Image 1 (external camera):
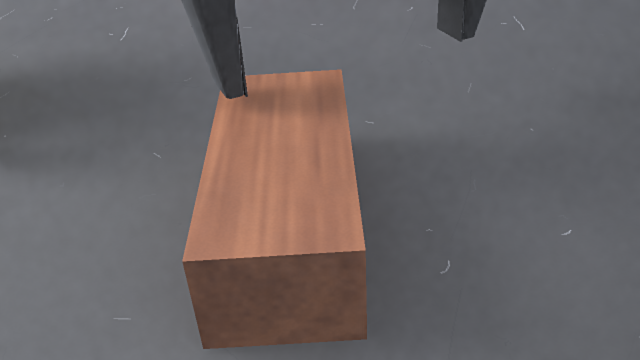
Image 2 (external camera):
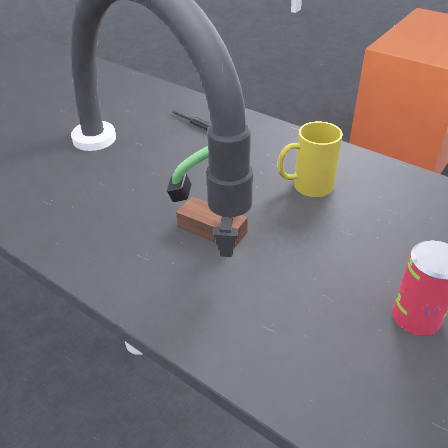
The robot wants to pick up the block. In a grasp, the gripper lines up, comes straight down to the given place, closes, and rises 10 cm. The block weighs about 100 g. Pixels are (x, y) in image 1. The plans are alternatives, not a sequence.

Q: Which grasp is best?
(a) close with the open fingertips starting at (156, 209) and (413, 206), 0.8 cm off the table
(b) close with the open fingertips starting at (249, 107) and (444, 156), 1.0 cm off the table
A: (a)

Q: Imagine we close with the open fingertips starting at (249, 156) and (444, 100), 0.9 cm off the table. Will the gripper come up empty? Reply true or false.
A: true

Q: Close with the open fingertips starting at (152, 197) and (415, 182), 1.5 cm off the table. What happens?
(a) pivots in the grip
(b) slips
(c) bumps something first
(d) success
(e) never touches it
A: d

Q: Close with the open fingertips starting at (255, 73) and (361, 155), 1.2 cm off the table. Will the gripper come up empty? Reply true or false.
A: true

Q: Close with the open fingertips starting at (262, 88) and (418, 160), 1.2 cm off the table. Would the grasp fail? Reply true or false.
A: true

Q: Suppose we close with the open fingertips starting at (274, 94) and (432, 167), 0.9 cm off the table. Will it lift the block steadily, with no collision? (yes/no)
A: no
